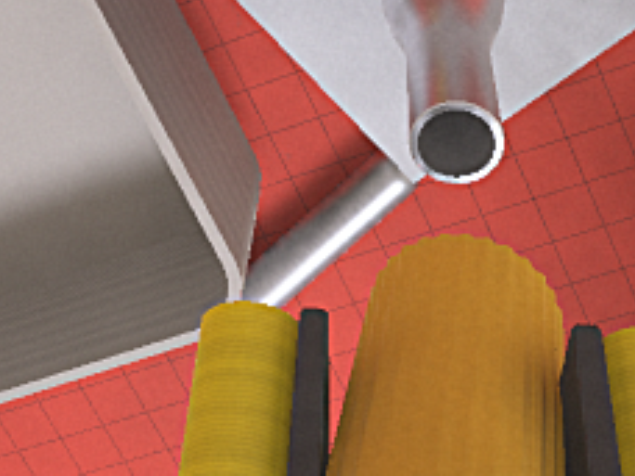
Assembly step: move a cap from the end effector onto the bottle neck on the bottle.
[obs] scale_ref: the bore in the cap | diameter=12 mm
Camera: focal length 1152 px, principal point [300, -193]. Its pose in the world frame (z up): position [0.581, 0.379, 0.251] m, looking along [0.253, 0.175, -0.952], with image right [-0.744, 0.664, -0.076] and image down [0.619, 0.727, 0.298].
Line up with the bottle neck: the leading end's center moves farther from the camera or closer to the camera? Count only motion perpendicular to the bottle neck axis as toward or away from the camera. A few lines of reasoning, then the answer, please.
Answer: Leading end at [464, 320], bottle neck at [456, 144]
Gap along the axis ≈ 31.0 mm
Pushed straight on, it lands at [447, 116]
Its miss has a component of 27.9 px closer to the camera
Scale that way ≈ 7.9 px/mm
Offset = 27.9 / 7.9 = 3.5 mm
So: farther
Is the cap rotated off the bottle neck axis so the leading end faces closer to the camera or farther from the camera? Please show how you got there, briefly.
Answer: If it were straight, the cap would be seen about 41° from end-on
It's seen about 36° from end-on
Its tail end leans 41 - 36 = 5° closer to the camera, so its leading end points farther from the camera
So: farther
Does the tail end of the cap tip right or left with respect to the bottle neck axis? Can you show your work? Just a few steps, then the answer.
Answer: Leading end at [464, 320]
10 mm back along its center line: [454, 404]
If it were straight, that would be at [472, 414]
The difference has a component of 16.7 px left
At about 13.22 px/mm, that's 16.7 / 13.22 = 1.3 mm
Its tail end leans asin(1.3 / 10) = 7° that way, so its leading end points right
So: left
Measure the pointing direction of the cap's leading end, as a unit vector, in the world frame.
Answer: [-0.05, 0.15, -0.99]
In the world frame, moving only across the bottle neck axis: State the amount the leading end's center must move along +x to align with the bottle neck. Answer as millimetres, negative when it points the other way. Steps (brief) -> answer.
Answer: Move right ≈ 0.7 mm, along [-0.82, 0.58, 0.00]
Move farther from the camera ≈ 3.5 mm, along [0.58, 0.82, 0.00]
x: 0.7 × -0.82 + 3.5 × 0.58 = 1.5 mm
So: +1.5
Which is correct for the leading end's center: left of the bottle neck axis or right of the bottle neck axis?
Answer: left
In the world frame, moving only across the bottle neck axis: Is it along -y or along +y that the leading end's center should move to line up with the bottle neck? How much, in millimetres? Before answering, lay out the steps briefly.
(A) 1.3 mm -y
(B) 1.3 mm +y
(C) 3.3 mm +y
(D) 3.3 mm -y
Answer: Move right ≈ 0.7 mm, along [-0.82, 0.58, 0.00]
Move farther from the camera ≈ 3.5 mm, along [0.58, 0.82, 0.00]
y: 0.7 × 0.58 + 3.5 × 0.82 = 3.3 mm
So: C
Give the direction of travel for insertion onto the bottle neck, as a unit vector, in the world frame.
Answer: [0.00, 0.00, -1.00]
